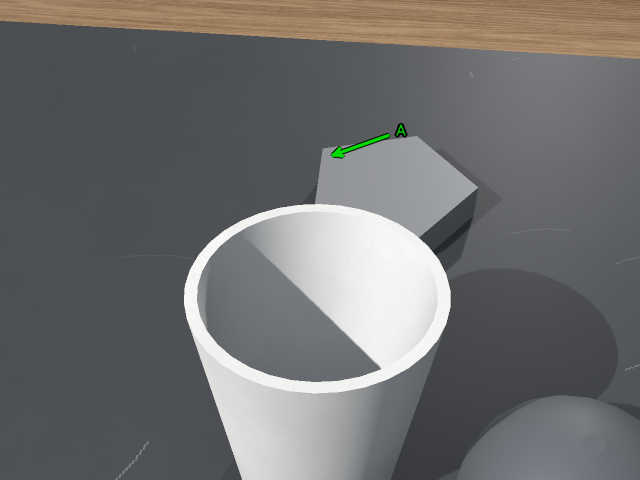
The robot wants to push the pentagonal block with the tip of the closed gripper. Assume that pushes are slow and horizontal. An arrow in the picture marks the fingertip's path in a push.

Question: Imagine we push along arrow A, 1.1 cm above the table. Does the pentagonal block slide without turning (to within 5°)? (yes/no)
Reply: no
